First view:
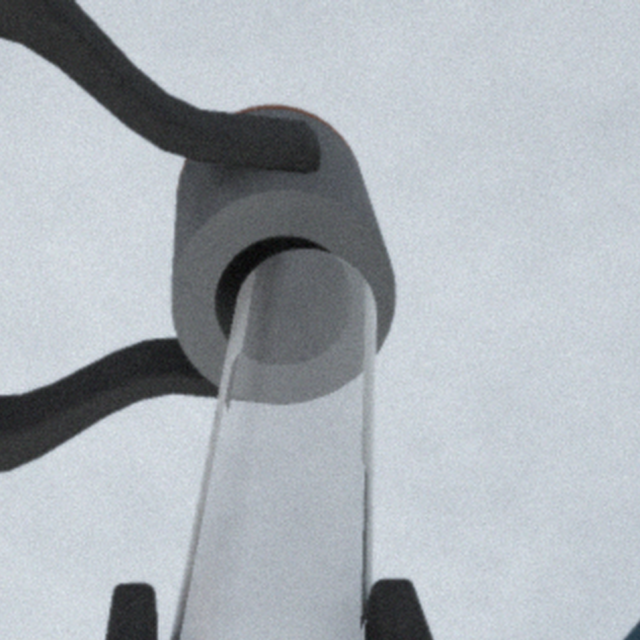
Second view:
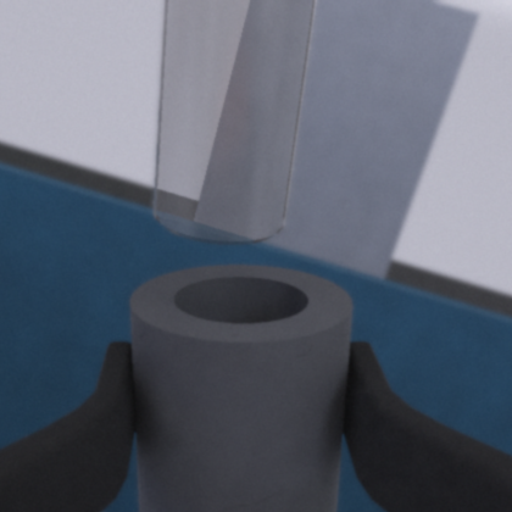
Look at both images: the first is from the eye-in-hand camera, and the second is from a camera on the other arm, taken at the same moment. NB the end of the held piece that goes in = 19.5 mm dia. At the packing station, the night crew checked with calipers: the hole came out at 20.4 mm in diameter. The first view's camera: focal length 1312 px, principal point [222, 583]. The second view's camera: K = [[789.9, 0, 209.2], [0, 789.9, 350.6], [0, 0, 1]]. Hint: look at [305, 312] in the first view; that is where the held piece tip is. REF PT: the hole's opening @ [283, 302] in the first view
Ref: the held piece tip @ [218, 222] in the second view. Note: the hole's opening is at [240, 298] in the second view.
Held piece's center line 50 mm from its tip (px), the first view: [284, 519]
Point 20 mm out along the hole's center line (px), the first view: [290, 359]
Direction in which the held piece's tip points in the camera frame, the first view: [0.10, -0.62, 0.78]
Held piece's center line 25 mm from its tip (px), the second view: [236, 43]
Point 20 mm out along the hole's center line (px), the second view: [243, 164]
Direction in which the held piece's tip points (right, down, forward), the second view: [-0.09, 0.87, 0.49]
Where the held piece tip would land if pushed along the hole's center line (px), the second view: [218, 293]
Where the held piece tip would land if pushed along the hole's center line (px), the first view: [301, 282]
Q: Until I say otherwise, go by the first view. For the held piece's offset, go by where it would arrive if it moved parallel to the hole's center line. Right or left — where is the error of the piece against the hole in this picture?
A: Right
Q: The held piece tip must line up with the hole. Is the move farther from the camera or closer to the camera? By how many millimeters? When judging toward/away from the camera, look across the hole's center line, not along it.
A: Farther, 2.7 mm
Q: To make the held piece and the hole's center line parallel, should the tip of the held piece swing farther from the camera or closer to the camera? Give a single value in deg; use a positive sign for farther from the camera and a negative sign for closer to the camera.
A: 3
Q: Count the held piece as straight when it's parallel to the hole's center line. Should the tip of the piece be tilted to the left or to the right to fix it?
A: The tip should be tilted to the left.
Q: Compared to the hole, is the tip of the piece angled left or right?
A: Right.
